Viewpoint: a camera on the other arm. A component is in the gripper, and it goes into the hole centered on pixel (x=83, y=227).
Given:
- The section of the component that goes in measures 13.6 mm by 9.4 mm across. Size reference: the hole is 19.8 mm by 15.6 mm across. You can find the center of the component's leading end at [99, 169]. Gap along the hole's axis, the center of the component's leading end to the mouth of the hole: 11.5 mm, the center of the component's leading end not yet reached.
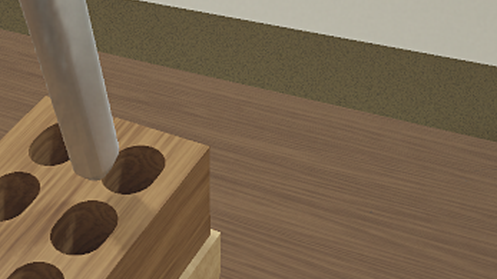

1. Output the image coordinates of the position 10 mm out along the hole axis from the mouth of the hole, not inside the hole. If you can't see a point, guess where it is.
[77, 200]
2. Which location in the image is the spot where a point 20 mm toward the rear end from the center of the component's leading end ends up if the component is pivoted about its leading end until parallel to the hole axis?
[86, 104]
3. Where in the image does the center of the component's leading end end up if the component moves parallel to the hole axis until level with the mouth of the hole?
[105, 201]
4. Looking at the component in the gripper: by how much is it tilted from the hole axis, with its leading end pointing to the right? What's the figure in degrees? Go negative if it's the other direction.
3
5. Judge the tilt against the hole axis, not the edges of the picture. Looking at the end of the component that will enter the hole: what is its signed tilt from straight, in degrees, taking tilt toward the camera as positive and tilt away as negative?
-2°
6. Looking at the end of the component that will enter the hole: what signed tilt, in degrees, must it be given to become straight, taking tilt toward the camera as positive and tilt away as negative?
2°
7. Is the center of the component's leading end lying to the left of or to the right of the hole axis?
right
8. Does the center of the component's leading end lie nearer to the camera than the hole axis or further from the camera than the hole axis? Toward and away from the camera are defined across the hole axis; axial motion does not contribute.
further
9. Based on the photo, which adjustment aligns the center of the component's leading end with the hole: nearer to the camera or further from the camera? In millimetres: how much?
nearer, 8 mm
